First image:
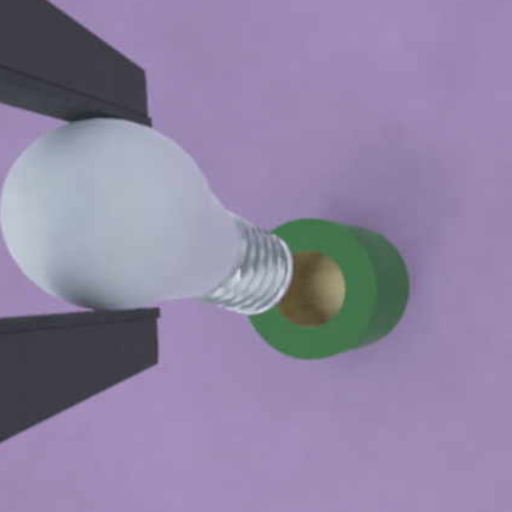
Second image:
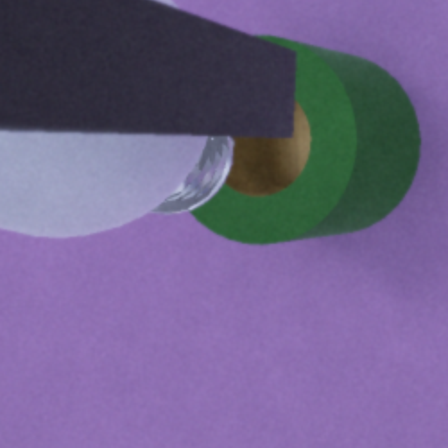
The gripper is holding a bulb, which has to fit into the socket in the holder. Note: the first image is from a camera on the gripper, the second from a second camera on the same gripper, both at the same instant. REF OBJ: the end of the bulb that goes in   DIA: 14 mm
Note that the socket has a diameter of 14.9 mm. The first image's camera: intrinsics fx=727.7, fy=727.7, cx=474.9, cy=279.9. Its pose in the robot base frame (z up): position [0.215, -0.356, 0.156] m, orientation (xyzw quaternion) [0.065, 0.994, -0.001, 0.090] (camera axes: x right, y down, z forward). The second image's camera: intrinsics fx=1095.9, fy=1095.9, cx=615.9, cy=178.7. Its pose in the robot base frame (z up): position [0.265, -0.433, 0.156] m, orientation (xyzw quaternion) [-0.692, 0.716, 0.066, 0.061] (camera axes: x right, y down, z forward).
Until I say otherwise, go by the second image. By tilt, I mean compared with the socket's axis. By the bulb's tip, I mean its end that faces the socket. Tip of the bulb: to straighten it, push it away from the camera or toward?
Toward
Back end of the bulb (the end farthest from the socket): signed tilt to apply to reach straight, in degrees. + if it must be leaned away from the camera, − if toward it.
15°
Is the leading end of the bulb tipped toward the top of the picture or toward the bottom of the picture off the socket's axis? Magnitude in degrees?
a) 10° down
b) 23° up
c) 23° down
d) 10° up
a
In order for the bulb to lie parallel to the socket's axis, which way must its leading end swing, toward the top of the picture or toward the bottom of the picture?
up
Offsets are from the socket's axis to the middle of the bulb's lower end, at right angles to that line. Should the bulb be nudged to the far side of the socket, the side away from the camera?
Yes
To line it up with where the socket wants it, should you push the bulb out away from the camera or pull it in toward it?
Push out
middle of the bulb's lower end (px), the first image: (258, 273)
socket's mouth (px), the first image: (308, 289)
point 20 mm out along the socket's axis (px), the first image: (259, 291)
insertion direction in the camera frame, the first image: [0.18, -0.01, 0.98]
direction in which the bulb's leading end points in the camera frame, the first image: [0.35, 0.24, 0.91]
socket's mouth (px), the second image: (257, 139)
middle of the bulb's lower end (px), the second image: (170, 153)
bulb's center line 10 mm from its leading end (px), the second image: (139, 136)
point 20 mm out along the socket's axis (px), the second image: (169, 135)
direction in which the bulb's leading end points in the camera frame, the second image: [-0.09, 0.15, 0.99]
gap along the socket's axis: 24 mm
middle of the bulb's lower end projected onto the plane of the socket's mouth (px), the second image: (277, 156)
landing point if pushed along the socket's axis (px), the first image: (317, 273)
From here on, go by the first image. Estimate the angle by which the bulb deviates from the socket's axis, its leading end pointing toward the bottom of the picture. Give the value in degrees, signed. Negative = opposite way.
+15
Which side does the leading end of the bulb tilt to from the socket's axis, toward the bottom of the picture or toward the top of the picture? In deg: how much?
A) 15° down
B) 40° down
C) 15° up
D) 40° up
A
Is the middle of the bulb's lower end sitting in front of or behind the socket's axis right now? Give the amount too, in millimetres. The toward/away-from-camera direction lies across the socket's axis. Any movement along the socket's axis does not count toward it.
2 mm in front
